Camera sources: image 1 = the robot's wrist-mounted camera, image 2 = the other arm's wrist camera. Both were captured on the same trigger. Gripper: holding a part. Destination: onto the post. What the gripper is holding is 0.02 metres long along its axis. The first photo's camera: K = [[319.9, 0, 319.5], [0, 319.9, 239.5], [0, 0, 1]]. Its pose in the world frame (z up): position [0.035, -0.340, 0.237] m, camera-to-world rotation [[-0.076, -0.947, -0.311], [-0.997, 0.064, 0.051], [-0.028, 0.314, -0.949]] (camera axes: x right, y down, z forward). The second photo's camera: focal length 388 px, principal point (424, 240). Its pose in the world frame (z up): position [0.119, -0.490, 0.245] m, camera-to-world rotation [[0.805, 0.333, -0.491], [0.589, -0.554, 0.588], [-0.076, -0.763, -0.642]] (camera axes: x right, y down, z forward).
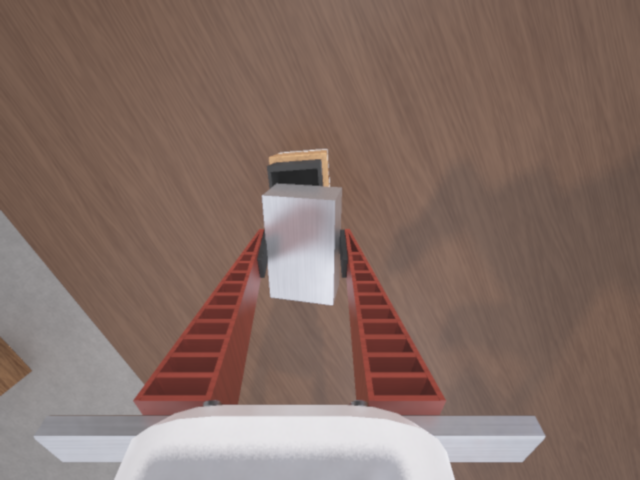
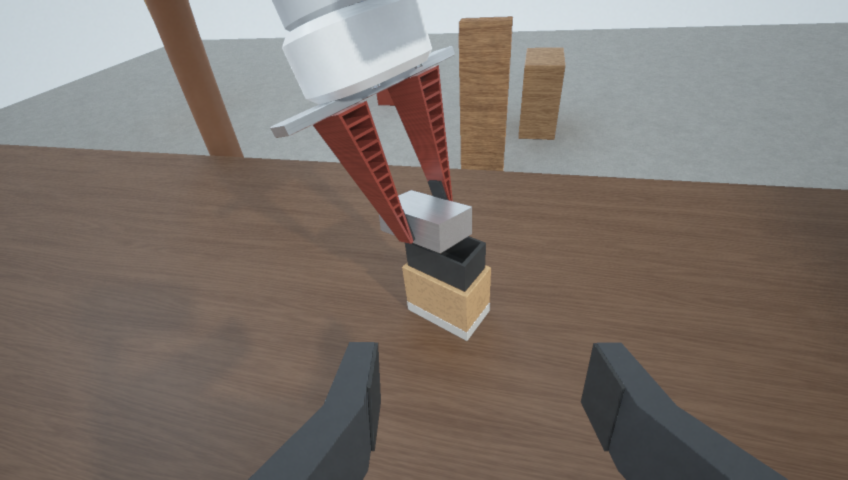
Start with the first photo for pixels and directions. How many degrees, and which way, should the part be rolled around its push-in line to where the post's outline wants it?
5° counterclockwise.
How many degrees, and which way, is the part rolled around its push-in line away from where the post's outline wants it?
5° clockwise.
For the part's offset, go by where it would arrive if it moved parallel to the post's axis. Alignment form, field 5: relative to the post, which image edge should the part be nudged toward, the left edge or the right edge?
Left edge
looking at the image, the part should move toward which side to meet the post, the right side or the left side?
the left side
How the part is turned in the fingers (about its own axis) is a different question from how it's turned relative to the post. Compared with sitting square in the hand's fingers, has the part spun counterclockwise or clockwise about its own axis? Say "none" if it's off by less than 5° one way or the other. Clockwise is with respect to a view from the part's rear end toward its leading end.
none
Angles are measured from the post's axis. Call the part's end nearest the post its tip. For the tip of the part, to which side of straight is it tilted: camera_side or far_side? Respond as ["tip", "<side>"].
["tip", "camera_side"]
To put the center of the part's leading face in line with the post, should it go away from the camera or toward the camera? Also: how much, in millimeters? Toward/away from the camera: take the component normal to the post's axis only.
Toward, 9 mm
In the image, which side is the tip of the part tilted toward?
Right
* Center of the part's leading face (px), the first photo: (309, 236)
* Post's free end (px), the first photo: (298, 211)
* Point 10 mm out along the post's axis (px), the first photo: (296, 215)
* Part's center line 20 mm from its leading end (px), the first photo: (299, 253)
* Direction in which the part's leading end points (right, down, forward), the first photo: [0.21, -0.43, 0.88]
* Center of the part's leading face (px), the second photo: (425, 232)
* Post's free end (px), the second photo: (444, 241)
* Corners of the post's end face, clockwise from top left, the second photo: (404, 240), (427, 220), (486, 242), (464, 266)
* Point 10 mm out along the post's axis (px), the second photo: (444, 230)
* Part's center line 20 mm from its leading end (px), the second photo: (423, 206)
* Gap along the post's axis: 7 mm
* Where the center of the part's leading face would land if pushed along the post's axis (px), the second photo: (426, 240)
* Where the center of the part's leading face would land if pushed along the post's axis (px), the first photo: (310, 232)
